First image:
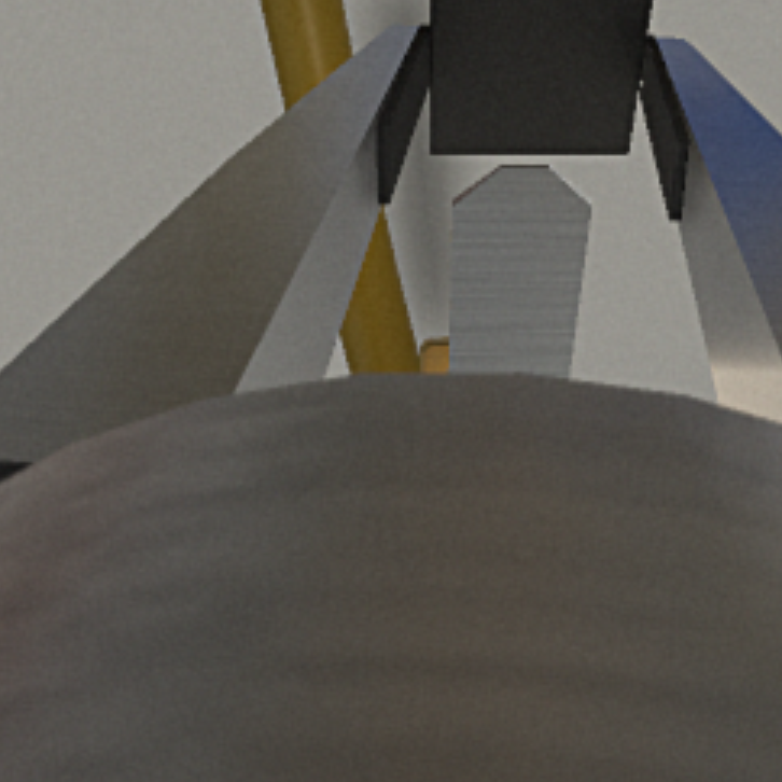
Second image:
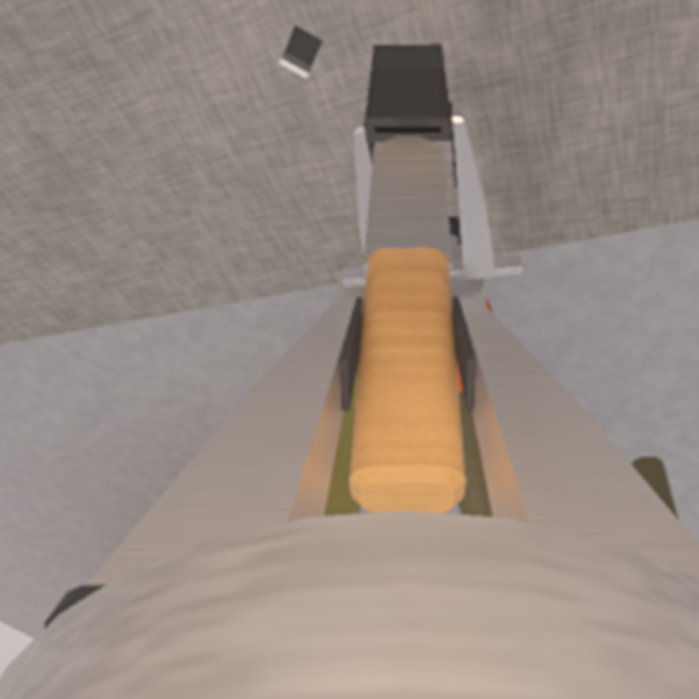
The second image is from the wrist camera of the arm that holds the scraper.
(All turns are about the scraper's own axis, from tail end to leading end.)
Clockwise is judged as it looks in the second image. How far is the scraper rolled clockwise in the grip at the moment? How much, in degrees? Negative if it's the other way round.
0
